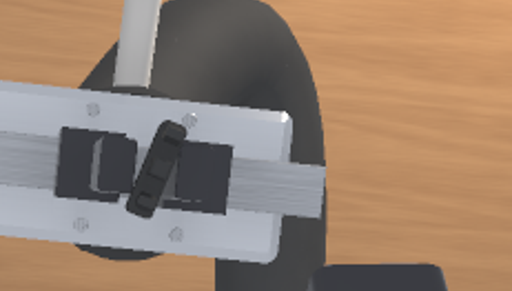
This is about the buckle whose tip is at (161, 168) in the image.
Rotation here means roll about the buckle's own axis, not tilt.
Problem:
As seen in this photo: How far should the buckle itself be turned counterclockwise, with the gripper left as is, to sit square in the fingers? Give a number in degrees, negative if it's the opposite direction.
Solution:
17
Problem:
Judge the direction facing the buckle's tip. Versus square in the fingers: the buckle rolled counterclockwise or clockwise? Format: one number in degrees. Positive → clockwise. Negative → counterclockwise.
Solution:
17
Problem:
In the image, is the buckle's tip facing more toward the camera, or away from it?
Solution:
toward
